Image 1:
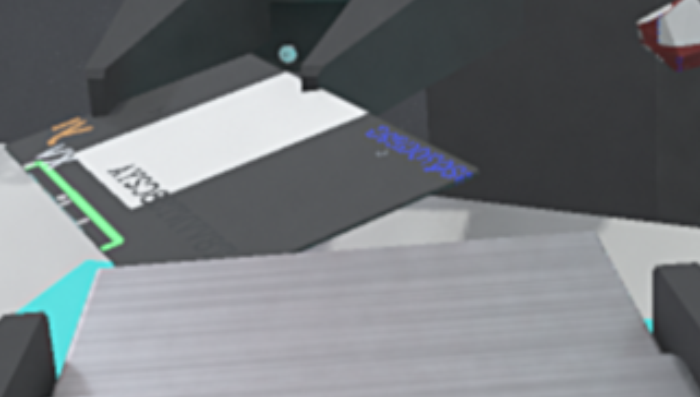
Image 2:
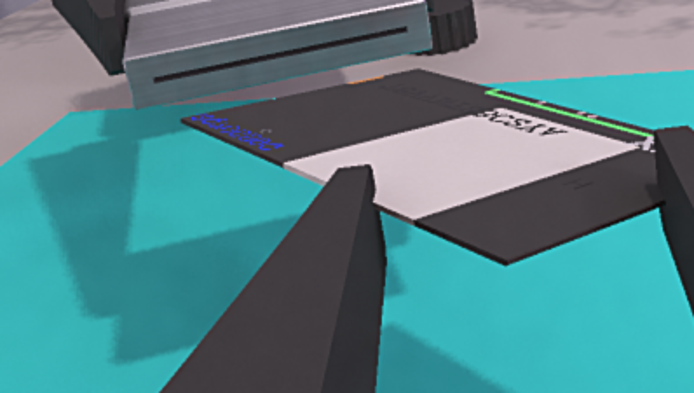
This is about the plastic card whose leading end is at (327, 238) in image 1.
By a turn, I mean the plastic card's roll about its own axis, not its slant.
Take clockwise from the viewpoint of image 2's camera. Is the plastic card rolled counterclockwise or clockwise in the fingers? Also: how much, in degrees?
clockwise, 8°
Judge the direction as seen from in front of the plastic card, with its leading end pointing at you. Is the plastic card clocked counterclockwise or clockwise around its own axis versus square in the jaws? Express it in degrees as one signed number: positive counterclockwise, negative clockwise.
8
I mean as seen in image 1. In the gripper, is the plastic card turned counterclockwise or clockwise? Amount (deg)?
counterclockwise, 8°
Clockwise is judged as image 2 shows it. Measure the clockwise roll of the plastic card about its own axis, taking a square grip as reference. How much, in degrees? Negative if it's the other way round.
8
